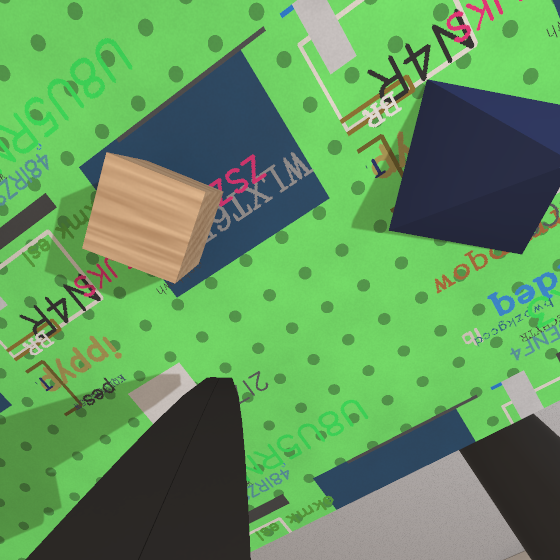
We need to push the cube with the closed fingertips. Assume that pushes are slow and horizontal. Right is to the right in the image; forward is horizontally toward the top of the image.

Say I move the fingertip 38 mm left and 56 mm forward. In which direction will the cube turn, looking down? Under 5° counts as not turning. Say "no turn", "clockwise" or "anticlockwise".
clockwise
